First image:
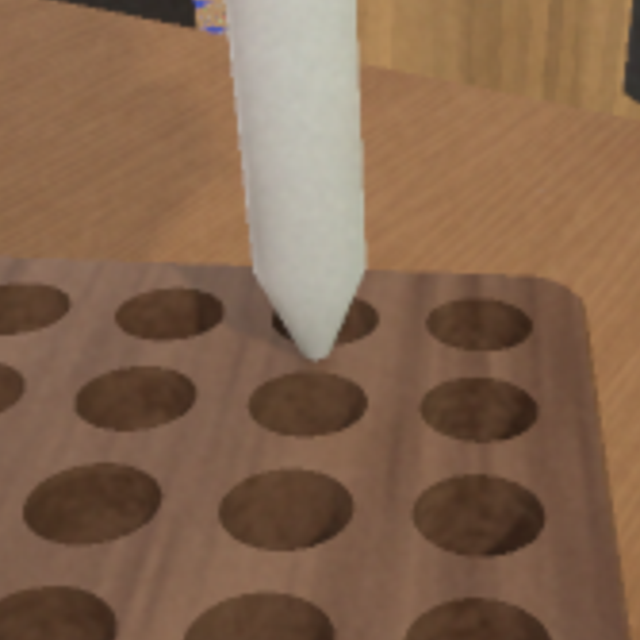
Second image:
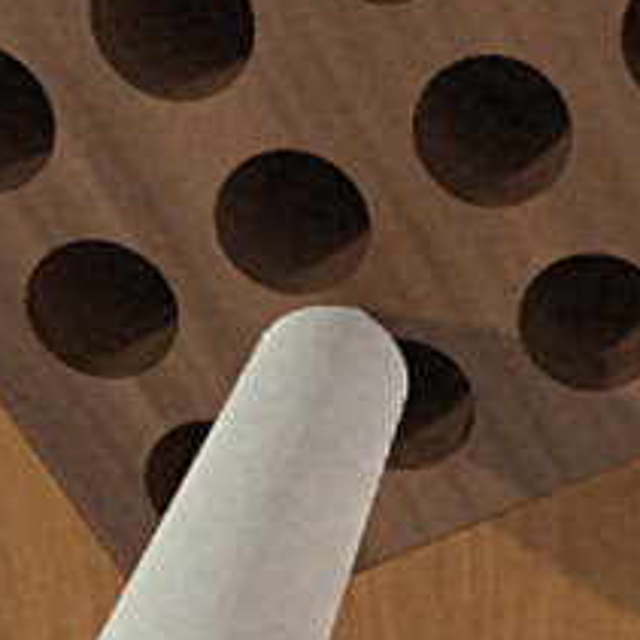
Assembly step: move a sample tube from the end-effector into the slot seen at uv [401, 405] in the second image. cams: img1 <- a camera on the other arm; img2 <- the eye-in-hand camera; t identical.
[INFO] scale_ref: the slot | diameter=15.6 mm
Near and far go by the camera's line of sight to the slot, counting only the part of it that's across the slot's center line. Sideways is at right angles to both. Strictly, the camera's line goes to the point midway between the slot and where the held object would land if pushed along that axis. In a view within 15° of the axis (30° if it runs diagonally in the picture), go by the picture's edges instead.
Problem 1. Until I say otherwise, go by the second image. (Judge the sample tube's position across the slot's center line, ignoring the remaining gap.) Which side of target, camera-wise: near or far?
Near.
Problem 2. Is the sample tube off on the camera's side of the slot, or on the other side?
the camera's side
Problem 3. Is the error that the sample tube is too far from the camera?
No
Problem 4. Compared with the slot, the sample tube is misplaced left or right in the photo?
Left
